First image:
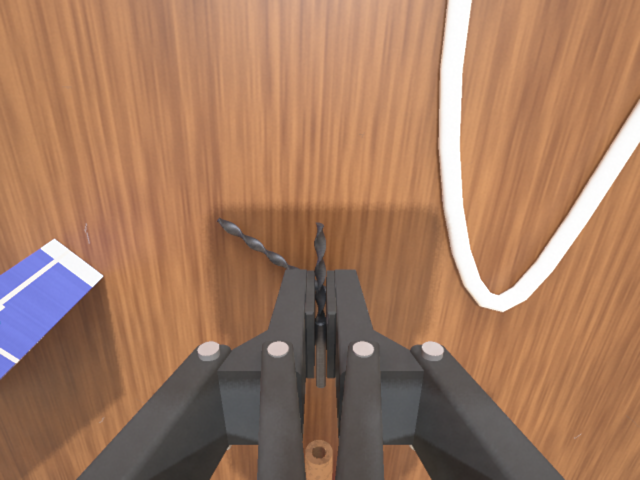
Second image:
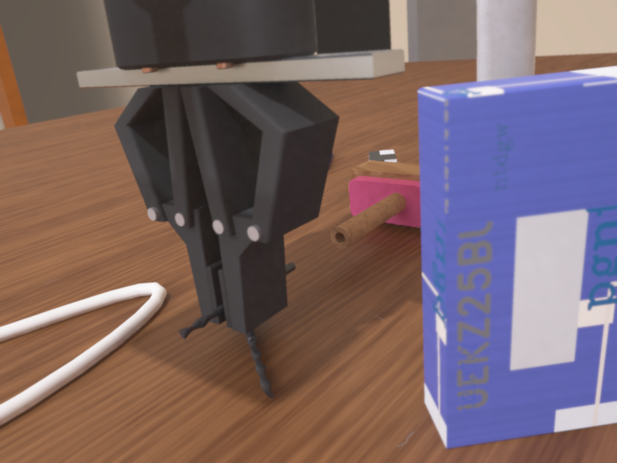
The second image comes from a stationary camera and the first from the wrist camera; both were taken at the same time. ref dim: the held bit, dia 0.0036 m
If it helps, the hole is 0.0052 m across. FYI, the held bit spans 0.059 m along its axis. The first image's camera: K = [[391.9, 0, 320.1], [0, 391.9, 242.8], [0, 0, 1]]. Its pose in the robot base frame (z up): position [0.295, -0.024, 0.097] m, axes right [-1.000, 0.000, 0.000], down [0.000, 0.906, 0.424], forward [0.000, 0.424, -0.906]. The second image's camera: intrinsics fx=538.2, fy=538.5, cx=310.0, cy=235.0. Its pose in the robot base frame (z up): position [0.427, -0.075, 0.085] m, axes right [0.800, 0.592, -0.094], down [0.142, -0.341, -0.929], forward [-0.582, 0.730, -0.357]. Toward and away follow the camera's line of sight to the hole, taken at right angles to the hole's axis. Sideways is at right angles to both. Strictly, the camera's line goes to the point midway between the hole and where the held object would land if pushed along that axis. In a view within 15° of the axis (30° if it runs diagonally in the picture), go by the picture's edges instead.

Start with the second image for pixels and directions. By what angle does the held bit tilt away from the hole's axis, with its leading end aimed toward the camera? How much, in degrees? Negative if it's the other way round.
0
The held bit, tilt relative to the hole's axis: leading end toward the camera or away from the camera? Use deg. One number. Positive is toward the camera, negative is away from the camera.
0
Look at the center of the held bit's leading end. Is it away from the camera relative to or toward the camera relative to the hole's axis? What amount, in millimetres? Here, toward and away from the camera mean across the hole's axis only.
away, 0.6 mm
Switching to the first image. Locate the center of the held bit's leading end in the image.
(321, 385)
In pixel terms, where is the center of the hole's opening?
(318, 451)
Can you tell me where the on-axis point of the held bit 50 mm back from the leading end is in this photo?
(320, 254)
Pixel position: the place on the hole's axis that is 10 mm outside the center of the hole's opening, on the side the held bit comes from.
(318, 433)
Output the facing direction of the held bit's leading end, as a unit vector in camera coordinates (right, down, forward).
[0.01, 0.90, 0.43]
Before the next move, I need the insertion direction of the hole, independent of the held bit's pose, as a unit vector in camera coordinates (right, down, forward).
[0.00, 0.91, 0.42]
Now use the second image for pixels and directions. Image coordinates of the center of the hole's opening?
(339, 237)
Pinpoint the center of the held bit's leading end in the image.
(292, 265)
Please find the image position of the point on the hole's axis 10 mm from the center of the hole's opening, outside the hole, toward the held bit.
(327, 245)
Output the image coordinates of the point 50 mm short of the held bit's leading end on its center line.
(202, 321)
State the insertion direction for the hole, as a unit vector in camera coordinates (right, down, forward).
[0.59, -0.34, 0.73]
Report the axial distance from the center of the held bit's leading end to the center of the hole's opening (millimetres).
33.8 mm
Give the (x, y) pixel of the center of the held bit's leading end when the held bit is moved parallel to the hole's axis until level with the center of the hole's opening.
(338, 237)
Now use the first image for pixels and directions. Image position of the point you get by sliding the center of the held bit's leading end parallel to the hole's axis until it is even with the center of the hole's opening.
(321, 452)
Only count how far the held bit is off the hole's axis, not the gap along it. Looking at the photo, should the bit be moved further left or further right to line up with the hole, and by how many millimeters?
Further left, 0.8 mm
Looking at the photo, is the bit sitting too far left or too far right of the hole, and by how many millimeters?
Too far right, 0.8 mm
